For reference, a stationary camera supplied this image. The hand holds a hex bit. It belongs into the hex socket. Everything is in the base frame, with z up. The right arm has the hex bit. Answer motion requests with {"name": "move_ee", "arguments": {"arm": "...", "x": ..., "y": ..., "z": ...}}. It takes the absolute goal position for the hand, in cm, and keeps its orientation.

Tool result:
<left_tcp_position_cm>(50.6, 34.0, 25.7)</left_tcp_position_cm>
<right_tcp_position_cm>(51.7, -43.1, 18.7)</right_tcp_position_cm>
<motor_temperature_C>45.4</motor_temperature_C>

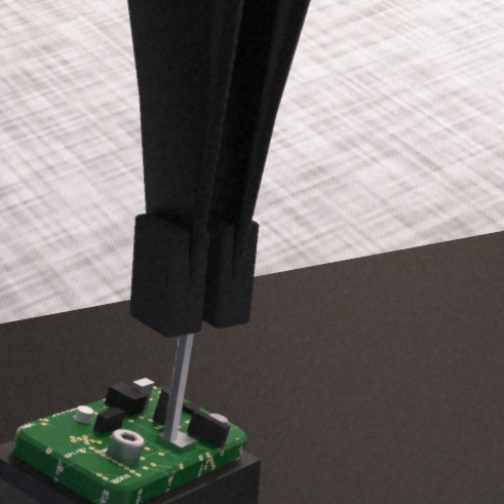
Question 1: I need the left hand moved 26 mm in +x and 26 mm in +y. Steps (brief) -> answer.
Now at (50.6, 34.0, 25.7)
Move by (2.6, 2.6, 0.0)
x: 50.6 + 2.6 = 53.2
y: 34.0 + 2.6 = 36.6
z: 25.7 + 0.0 = 25.7
=> {"name": "move_ee", "arguments": {"arm": "left", "x": 53.2, "y": 36.6, "z": 25.7}}
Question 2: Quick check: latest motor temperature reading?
45.4 C
